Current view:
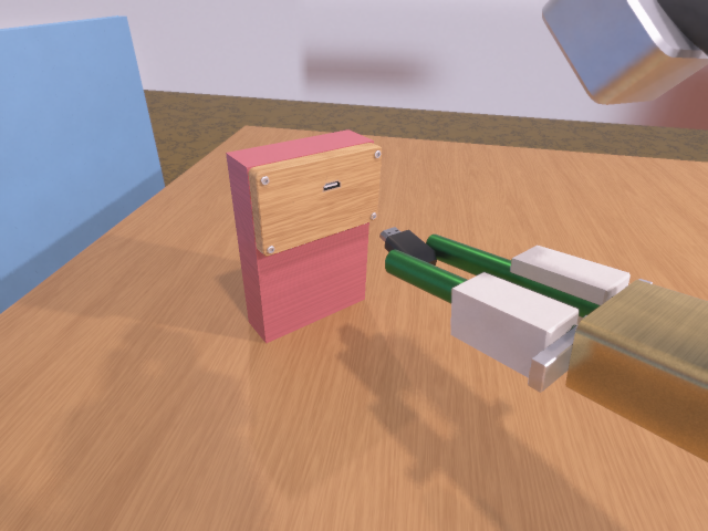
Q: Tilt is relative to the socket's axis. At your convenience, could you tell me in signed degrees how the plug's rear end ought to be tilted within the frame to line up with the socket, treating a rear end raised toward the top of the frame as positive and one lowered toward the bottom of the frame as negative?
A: +7°
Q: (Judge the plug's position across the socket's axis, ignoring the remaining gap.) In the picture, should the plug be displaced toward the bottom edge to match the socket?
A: No
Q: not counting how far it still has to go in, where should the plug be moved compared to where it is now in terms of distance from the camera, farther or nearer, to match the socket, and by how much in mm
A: nearer, 5 mm
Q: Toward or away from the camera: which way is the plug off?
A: Away from the camera
